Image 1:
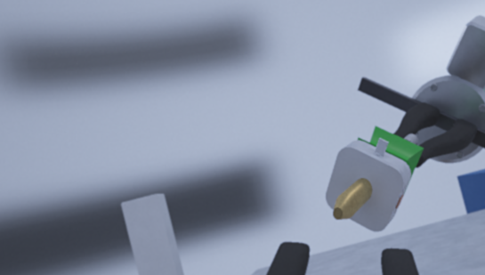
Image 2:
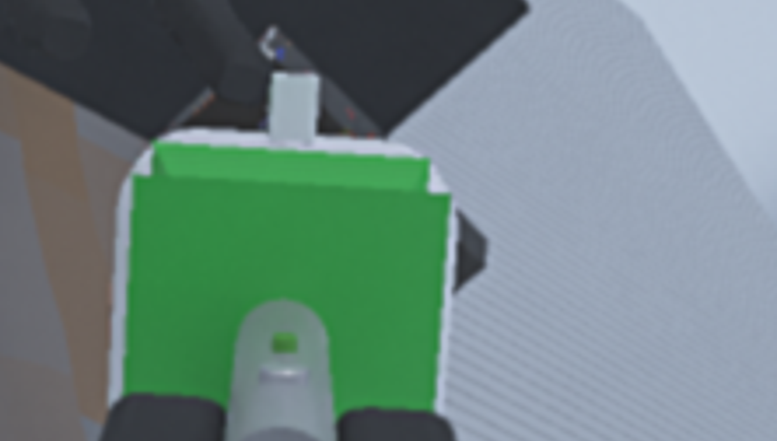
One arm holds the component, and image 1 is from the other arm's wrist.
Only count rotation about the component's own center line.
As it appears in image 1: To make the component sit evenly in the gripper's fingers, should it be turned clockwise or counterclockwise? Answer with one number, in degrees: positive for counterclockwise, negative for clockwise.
0
